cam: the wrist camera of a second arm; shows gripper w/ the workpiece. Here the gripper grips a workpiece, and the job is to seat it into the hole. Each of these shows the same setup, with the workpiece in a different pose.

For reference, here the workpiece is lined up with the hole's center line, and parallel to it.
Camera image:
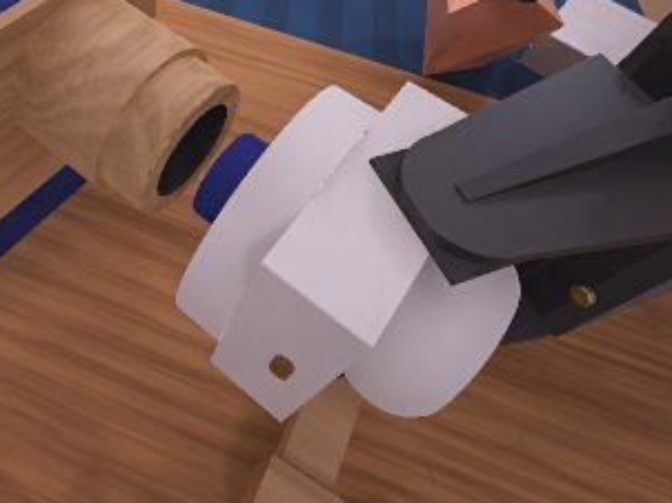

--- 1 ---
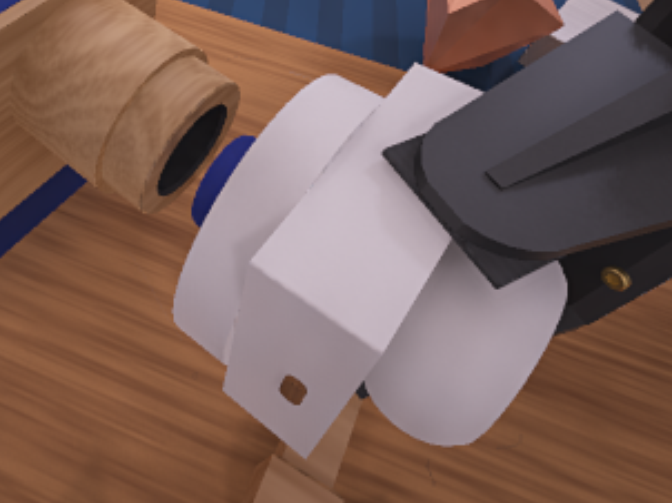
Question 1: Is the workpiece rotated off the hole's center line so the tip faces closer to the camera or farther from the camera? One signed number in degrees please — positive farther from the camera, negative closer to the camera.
6.1
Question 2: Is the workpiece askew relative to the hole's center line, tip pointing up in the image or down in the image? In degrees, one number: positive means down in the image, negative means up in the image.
3.6
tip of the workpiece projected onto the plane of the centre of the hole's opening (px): (180, 148)
